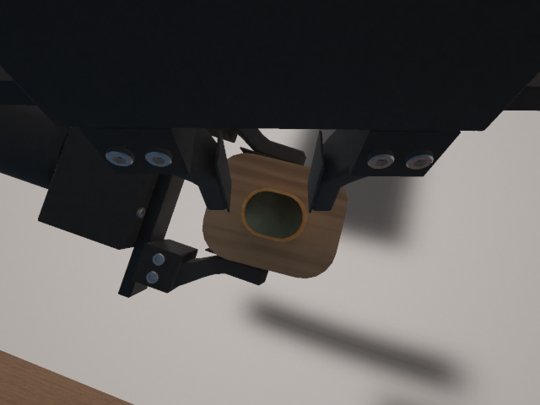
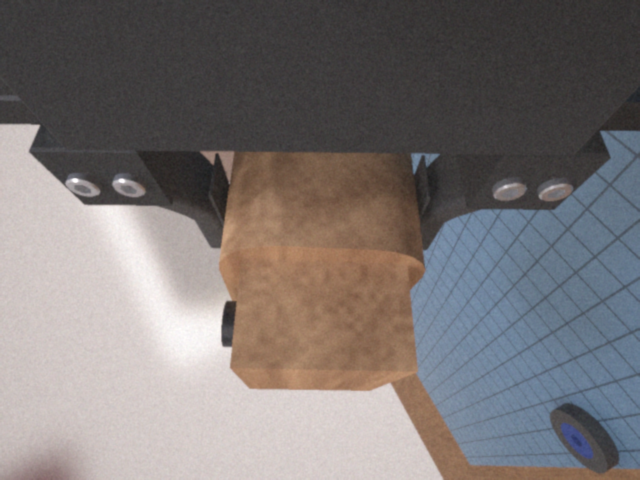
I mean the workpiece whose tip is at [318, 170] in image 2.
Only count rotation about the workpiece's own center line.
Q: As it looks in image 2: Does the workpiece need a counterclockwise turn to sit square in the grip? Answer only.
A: Yes
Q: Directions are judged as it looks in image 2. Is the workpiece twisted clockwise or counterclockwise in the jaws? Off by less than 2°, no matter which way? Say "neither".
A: Clockwise
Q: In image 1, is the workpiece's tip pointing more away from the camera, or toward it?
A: Toward
